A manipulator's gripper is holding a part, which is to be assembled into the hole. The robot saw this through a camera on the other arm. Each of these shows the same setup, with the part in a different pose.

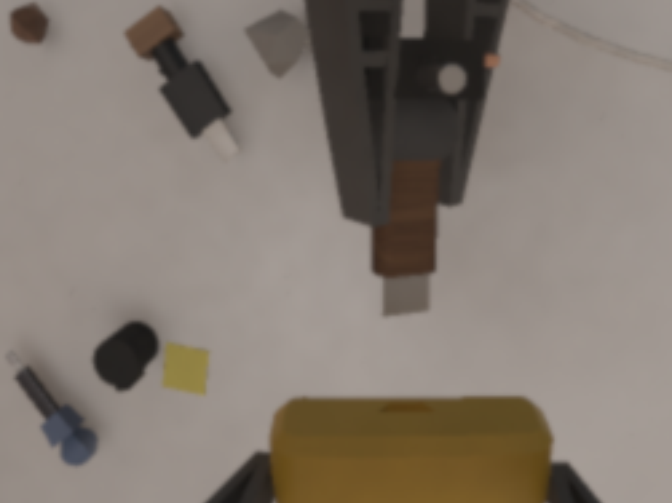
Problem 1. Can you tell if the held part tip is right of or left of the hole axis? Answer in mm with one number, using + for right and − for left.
-0.8

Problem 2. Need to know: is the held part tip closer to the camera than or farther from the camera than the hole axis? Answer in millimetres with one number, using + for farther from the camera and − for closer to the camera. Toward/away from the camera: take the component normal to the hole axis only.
10.2

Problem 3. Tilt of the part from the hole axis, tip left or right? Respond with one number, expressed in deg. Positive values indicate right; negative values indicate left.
0

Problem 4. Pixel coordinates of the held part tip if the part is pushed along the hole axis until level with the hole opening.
[402, 378]

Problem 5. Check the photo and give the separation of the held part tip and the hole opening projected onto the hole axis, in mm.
13.5 mm

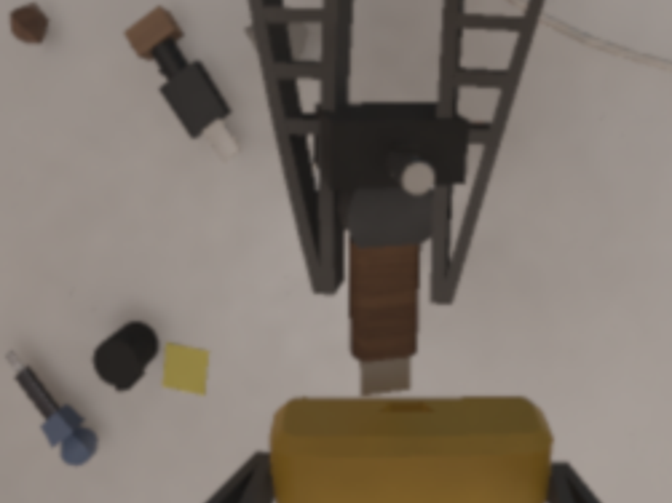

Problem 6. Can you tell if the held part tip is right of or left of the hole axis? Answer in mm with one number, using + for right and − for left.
-3.9

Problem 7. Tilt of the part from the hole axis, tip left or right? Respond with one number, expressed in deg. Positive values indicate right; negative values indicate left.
0

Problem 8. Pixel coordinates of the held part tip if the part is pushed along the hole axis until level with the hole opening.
[383, 405]

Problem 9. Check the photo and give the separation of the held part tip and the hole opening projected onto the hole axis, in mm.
3.2 mm

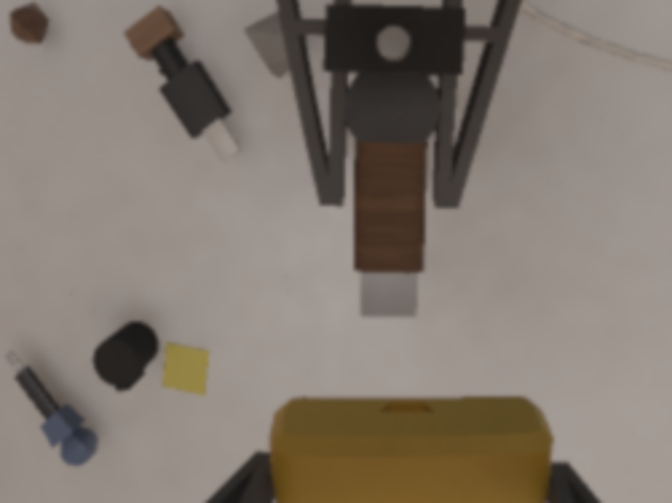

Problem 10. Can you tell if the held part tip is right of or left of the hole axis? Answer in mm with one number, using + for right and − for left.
-3.1

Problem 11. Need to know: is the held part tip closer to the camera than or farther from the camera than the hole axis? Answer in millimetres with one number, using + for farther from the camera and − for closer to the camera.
-1.6

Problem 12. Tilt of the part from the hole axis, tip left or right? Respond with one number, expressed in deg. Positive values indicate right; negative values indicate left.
1

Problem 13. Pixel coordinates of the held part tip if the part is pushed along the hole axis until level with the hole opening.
[388, 411]

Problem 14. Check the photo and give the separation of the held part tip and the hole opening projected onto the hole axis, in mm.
18.2 mm

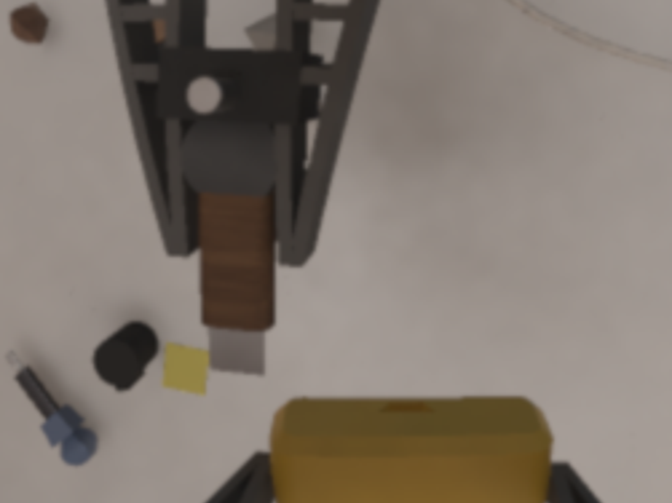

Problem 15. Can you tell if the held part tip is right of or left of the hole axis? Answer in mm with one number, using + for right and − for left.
-26.9

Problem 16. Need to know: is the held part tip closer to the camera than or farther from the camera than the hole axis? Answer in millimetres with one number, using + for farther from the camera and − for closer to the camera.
-7.6

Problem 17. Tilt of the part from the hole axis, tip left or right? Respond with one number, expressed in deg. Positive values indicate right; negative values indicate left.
-2

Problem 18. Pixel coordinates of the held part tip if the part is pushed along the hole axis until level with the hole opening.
[247, 436]

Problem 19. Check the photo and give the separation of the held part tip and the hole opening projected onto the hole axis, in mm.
12.2 mm

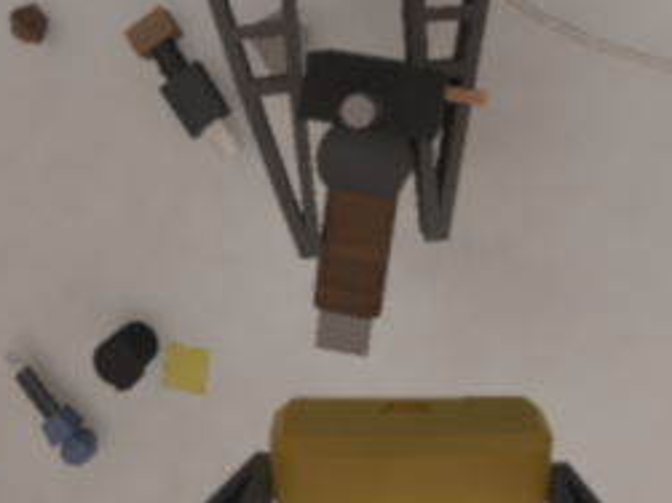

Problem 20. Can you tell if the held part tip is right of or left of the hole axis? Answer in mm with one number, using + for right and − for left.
-10.7

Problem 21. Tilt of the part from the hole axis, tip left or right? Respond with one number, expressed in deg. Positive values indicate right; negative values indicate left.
-7

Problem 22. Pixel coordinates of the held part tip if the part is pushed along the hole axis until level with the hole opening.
[344, 405]

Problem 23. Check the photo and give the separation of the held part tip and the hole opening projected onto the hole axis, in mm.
10.9 mm

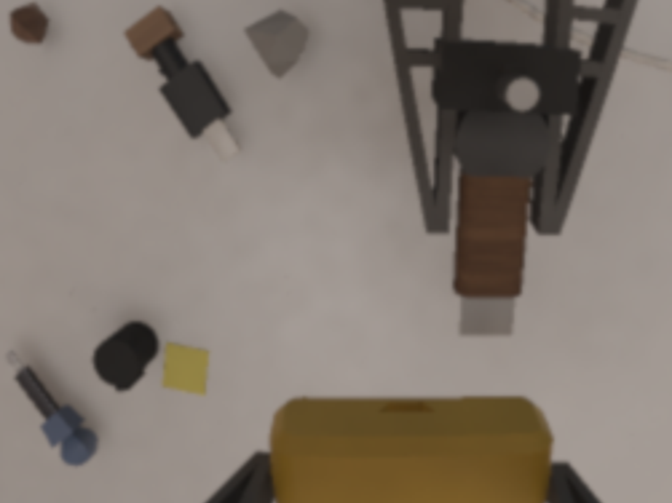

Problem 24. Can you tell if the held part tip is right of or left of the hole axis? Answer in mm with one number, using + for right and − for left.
12.7

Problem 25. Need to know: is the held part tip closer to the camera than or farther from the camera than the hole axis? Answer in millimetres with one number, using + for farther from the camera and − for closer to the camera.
2.2

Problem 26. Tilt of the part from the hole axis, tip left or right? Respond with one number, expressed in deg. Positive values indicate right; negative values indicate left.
0

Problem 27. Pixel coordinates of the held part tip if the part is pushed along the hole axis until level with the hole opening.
[480, 403]

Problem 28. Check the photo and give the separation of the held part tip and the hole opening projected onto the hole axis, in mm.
13.9 mm

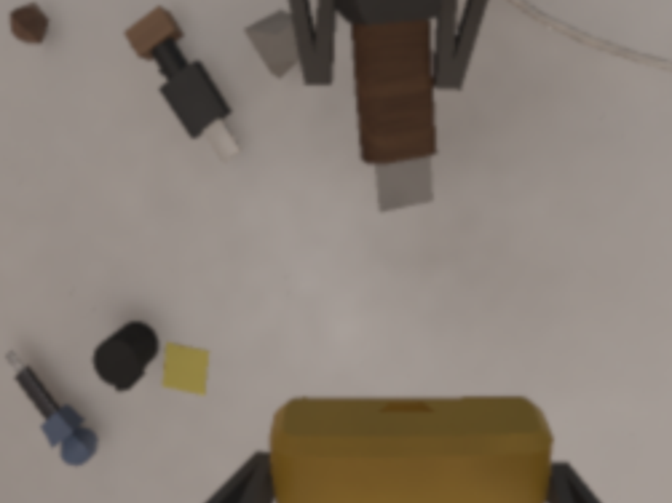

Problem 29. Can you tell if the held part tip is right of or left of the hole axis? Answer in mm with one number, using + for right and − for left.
-1.2

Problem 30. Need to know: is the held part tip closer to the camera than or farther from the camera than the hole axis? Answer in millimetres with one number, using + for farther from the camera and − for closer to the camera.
-2.0

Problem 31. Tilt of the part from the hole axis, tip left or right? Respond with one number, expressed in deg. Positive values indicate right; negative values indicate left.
6

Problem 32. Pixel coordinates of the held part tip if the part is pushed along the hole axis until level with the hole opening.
[399, 413]

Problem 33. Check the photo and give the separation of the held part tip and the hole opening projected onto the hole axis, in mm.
36.4 mm

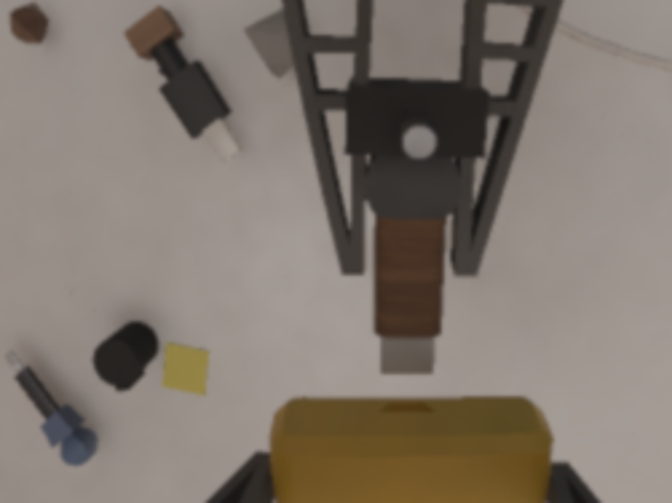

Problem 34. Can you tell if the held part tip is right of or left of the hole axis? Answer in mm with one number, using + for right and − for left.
0.0

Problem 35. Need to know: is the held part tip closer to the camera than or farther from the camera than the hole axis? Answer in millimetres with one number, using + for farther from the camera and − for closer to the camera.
0.0

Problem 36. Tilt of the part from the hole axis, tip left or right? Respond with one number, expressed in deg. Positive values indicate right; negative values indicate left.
0

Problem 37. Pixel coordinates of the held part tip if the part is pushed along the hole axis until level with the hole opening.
[406, 407]

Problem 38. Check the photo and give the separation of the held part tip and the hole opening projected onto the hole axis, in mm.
7.3 mm
